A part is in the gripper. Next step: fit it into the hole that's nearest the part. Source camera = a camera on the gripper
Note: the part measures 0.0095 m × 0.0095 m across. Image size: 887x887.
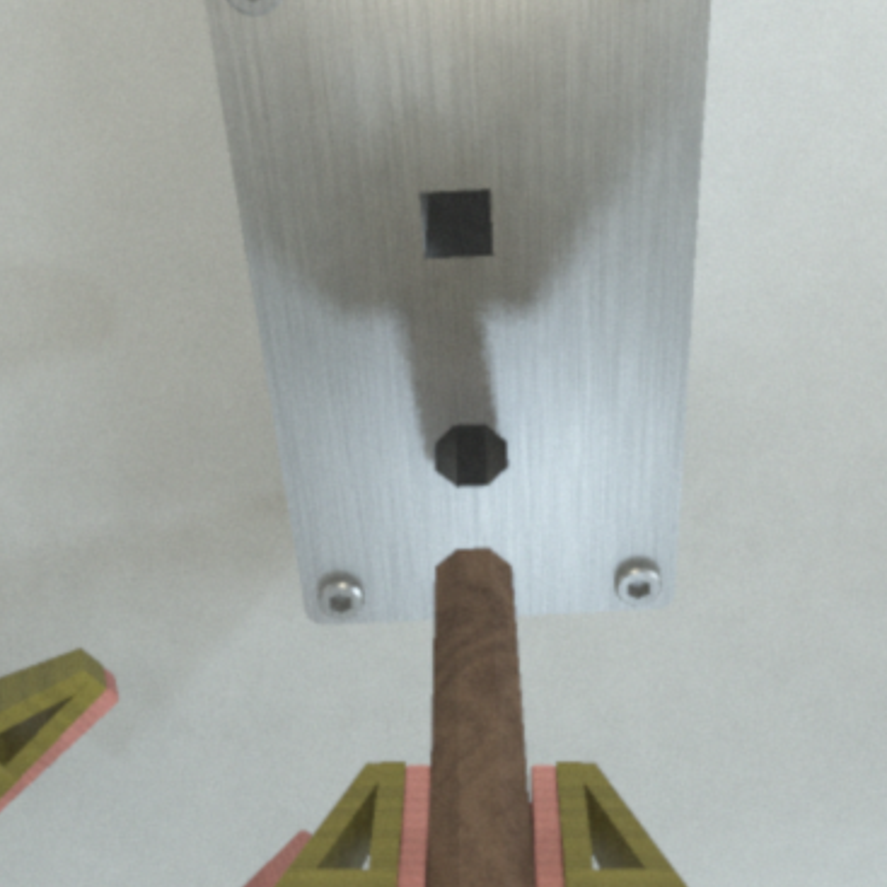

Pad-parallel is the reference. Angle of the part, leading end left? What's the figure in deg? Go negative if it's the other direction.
1

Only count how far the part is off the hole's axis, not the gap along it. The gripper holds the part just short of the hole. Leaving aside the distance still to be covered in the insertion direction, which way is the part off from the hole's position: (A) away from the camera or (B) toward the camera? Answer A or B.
A

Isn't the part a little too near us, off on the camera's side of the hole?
No

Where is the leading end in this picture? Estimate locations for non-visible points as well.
[473, 575]

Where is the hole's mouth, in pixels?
[470, 456]

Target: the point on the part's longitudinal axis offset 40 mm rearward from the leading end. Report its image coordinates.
[480, 842]

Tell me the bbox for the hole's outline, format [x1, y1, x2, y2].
[432, 423, 508, 487]

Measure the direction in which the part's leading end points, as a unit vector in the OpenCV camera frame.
[-0.02, -0.54, 0.84]

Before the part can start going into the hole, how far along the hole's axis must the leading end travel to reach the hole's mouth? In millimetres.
14.6 mm

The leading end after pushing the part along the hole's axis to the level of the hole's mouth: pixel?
[471, 507]
